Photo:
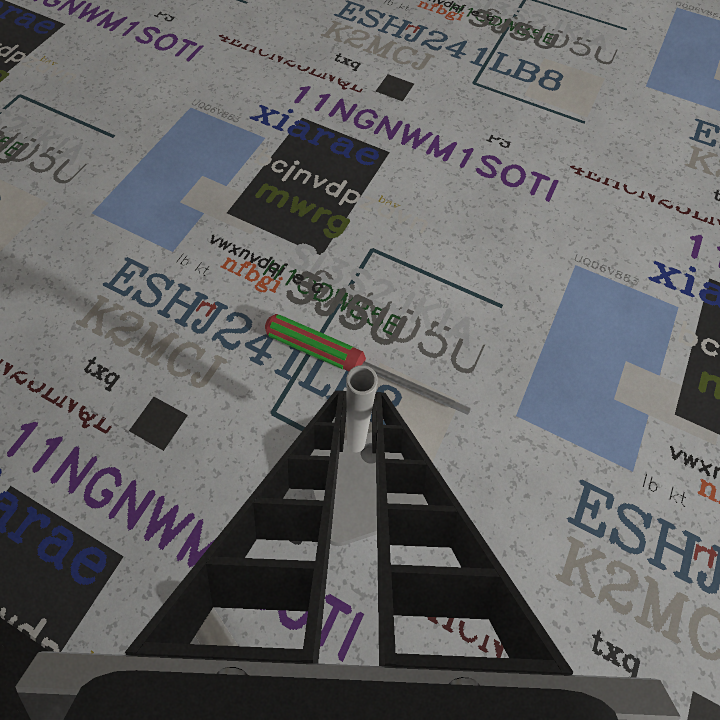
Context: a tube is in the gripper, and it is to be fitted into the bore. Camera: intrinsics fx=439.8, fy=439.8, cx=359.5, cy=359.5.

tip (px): (356, 443)
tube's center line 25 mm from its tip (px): (357, 432)
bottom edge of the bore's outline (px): (370, 463)
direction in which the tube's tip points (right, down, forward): [-0.03, 0.36, 0.93]
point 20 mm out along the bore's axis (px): (372, 446)
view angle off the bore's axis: 10°

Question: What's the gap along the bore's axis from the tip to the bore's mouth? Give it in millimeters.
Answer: Hard to tell from nearly end-on: probably 4 to 30 mm. A side view would help.
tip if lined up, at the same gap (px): (372, 445)
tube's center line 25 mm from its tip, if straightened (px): (356, 432)
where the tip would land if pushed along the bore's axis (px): (355, 451)

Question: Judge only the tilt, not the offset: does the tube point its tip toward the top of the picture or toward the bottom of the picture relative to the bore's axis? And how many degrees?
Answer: up, 1°

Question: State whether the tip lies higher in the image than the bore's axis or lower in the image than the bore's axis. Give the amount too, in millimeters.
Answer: higher, 1.0 mm

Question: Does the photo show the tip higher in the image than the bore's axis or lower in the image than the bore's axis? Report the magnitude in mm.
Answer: higher, 1.0 mm
